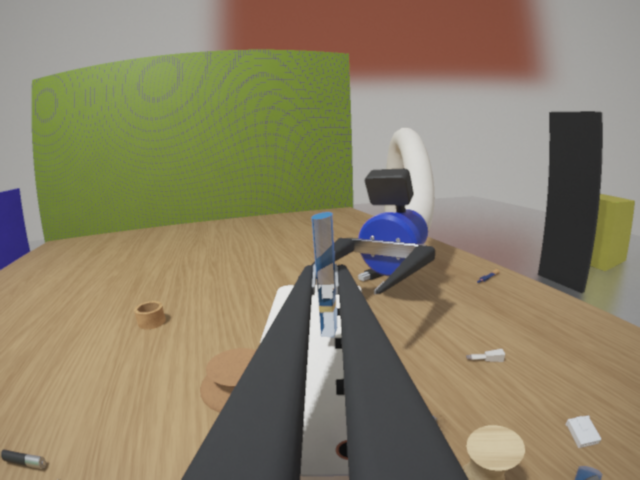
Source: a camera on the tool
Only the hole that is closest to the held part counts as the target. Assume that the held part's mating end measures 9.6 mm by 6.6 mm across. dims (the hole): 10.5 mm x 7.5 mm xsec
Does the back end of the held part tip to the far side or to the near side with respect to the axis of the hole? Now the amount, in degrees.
Far side, 3.0°
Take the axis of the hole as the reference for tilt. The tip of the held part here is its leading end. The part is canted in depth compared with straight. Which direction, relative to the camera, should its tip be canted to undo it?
Away from the camera
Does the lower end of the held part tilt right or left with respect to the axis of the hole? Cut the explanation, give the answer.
Right
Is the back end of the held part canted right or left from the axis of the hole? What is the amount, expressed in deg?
Left, 1.7°
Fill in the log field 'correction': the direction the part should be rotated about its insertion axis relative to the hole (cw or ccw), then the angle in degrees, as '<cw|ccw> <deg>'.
ccw 11.3
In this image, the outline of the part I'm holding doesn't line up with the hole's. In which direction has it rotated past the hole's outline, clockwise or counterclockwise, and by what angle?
Clockwise, 11.3°.
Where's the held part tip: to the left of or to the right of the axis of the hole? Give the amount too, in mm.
Left, 6 mm
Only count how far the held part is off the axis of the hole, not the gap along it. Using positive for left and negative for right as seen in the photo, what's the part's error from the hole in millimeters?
+6 mm
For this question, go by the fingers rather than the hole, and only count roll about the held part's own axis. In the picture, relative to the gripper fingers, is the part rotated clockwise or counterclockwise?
It's rotated clockwise.
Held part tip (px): (329, 332)
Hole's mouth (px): (342, 342)
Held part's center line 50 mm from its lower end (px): (323, 228)
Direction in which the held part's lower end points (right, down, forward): [0.06, 0.98, 0.21]
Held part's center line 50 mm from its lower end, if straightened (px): (326, 229)
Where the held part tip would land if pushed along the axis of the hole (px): (329, 343)
